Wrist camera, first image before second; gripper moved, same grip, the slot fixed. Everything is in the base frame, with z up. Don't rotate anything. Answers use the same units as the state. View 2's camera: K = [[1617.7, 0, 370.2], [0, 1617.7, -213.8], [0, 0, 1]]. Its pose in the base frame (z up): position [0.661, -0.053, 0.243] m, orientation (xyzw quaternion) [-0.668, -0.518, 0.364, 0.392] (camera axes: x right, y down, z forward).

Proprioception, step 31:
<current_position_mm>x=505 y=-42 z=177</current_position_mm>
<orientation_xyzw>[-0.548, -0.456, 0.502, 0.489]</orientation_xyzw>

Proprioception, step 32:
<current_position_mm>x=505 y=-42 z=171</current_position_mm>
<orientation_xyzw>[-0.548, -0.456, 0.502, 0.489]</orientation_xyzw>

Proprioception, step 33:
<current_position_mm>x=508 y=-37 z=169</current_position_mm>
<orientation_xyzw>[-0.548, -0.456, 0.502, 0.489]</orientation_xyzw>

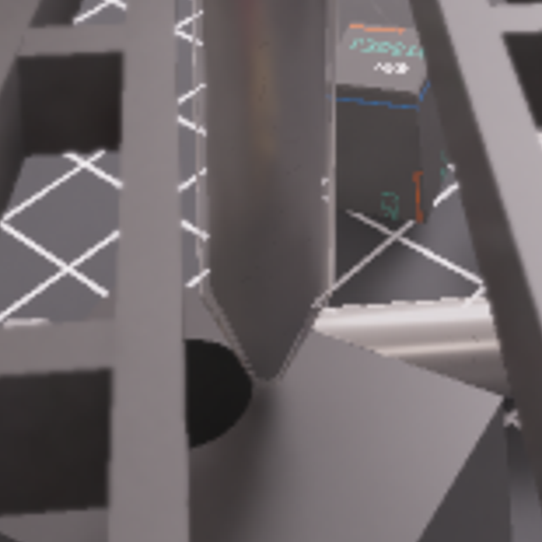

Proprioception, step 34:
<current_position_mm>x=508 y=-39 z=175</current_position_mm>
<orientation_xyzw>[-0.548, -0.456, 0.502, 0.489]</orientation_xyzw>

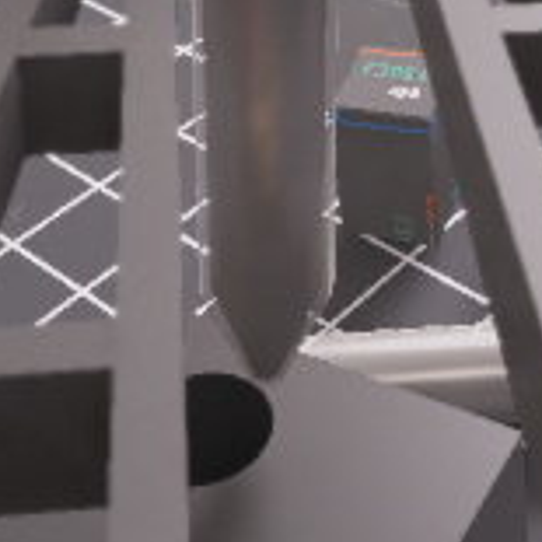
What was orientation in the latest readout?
[-0.548, -0.456, 0.502, 0.489]
